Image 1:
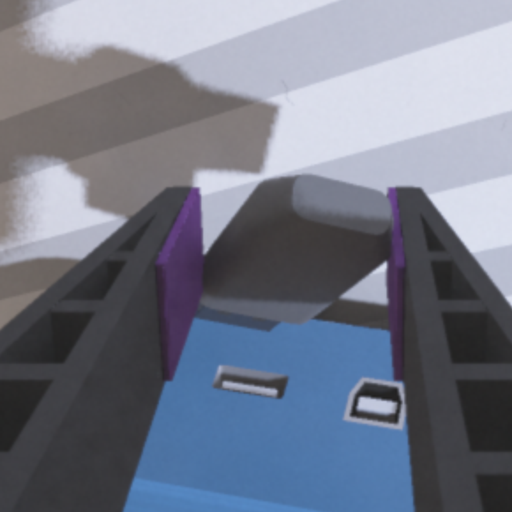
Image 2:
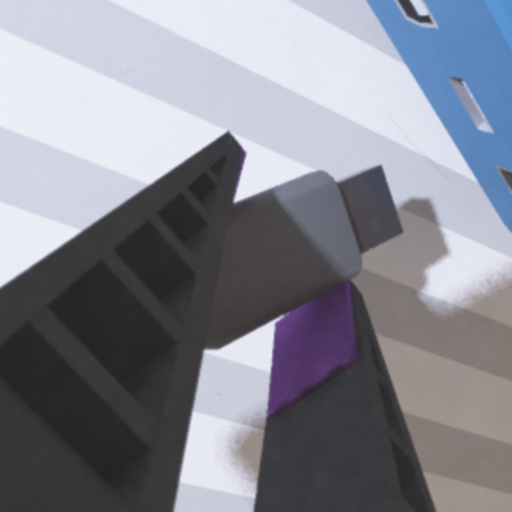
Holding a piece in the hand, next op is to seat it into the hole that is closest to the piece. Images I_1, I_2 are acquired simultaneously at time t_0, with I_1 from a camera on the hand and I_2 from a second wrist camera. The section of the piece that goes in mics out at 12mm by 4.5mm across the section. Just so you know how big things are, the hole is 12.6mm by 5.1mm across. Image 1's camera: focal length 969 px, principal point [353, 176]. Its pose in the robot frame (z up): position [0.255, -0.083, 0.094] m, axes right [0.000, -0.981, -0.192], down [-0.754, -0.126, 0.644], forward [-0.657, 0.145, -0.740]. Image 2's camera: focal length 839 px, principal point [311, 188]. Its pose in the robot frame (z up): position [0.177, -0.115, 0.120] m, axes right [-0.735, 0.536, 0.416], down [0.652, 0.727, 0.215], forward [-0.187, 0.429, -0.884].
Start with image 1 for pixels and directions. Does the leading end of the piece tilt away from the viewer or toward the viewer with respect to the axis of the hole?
Away

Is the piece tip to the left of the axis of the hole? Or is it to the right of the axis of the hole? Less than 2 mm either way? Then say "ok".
ok

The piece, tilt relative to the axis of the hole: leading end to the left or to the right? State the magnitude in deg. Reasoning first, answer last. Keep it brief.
Leading end at [233, 311]
30 mm back along its center line: [296, 249]
If it were straight, that would be at [215, 159]
The difference has a component of 68.9 px to the right
At about 7.87 px/mm, that's 68.9 / 7.87 = 8.8 mm
Its back end leans asin(8.8 / 30) = 17° that way, so its leading end points to the left
Final answer: Left, 17 degrees

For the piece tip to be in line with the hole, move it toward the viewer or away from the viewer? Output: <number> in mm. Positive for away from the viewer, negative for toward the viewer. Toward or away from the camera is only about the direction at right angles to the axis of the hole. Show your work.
Image 1: leading end at [233, 311], hole at [250, 381]
Image 2: leading end at [384, 199], hole at [470, 104]
Let g be the gap along the axis, d the offset away from image 1's camera, and s the offset to the right in image 1
s ≈ -1.4 mm
In image 1 it looks 10.7 mm out along the axis: 0.61 g + 0.79 d + 0.01 s = 10.7
In image 2 it looks 20.8 mm out along the axis: 0.92 g + 0.38 d - 0.05 s = 20.8
Solving: g = 24.9 mm, d = -5.6 mm
Final answer: 5.6

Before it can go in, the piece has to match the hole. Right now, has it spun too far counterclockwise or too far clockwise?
counterclockwise

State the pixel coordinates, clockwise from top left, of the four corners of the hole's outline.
[219, 364], [289, 375], [282, 399], [211, 387]

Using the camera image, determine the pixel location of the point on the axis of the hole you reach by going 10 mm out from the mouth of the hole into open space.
[246, 344]

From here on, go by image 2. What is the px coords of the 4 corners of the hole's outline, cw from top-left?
[446, 75], [462, 78], [494, 133], [477, 129]

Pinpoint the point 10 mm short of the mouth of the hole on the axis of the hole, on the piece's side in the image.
[430, 140]

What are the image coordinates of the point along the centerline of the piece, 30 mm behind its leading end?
[246, 264]

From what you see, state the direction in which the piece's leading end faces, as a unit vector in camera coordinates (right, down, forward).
[0.72, -0.30, 0.63]

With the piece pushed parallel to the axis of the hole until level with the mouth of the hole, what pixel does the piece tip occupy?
[487, 106]

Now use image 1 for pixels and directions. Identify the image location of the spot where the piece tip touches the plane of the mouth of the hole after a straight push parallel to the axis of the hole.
[245, 408]

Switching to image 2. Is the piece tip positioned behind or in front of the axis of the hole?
In front

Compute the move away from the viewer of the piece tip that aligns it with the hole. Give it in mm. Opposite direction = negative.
5.1

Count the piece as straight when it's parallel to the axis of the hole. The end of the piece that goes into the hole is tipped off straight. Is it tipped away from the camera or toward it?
away
